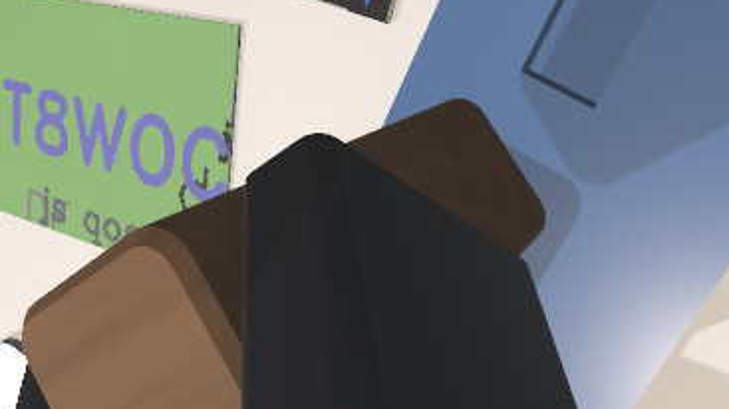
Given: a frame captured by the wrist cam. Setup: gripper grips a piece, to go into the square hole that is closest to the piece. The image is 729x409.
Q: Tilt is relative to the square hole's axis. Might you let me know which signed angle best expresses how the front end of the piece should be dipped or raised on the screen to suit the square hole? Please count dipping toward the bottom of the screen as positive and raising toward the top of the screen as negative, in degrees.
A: +2°
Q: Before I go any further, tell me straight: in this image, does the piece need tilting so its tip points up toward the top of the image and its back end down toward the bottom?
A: No
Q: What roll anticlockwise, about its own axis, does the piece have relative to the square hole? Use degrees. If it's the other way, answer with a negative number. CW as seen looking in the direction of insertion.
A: -30
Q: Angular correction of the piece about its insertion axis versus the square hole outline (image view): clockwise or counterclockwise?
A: counterclockwise
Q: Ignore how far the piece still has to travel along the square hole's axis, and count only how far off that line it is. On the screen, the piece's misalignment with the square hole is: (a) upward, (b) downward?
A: (a) upward
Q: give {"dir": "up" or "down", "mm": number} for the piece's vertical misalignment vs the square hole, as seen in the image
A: {"dir": "up", "mm": 5.5}
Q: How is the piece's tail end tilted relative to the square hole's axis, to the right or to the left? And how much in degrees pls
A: 1° right
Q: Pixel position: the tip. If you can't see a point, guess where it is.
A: [449, 191]
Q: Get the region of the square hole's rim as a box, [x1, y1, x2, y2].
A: [401, 116, 592, 312]
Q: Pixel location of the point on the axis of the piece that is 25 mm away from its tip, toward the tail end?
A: [356, 254]
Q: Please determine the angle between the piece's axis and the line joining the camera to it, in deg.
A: 25
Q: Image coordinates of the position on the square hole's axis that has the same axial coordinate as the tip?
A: [457, 237]
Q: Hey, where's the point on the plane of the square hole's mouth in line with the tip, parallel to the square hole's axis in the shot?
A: [482, 172]
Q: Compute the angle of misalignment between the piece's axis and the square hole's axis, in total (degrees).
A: 2
